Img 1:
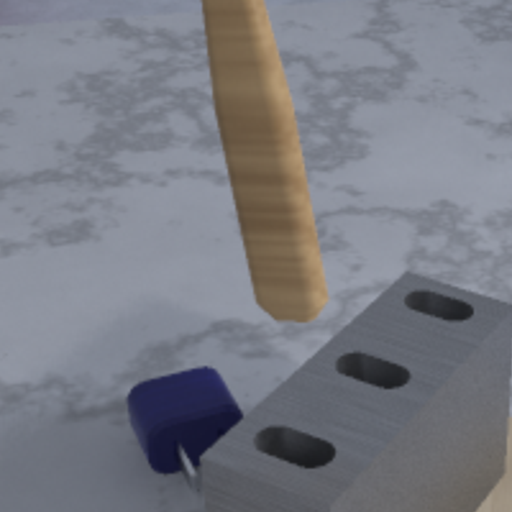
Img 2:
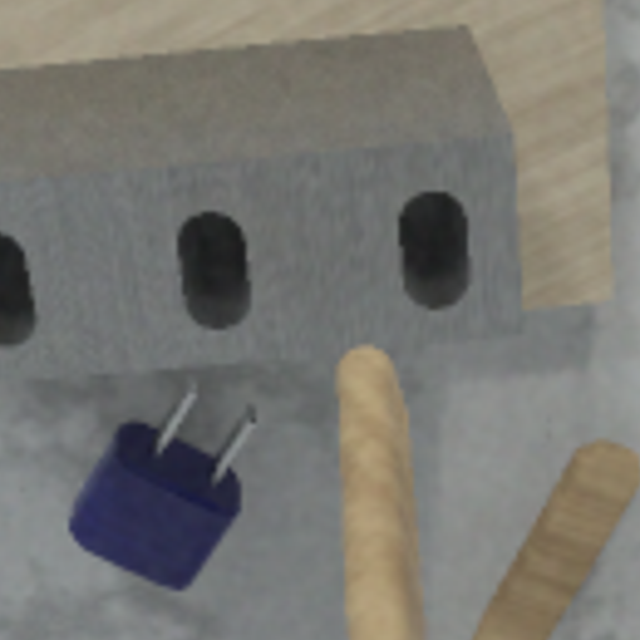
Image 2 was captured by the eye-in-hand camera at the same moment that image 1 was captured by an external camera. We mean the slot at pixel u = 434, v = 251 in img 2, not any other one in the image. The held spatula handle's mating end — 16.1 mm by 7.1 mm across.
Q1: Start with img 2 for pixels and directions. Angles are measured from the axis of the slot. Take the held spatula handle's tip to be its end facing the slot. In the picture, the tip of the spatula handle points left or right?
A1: right
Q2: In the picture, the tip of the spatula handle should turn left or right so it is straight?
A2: left
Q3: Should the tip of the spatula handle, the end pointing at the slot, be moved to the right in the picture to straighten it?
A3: No
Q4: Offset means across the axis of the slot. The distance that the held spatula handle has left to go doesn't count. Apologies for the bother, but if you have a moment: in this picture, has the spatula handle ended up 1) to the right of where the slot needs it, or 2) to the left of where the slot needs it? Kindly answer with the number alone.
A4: 2
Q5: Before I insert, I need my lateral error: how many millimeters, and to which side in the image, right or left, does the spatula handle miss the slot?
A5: 11.5 mm, left
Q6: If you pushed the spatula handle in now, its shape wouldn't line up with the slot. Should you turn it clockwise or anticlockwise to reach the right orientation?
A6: Turn it clockwise.
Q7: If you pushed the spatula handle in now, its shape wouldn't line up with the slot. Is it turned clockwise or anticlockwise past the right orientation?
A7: It's turned anticlockwise past it.
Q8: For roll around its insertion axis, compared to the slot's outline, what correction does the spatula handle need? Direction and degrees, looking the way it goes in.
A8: Clockwise 9°
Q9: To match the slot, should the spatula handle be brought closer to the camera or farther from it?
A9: Closer
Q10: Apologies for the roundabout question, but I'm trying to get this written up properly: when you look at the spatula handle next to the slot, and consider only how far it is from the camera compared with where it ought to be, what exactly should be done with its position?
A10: Move it closer to the camera
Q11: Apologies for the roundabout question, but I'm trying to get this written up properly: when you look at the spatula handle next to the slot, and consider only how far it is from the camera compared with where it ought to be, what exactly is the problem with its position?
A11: It's too far from the camera
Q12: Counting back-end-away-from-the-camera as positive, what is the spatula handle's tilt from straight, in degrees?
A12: 10 degrees
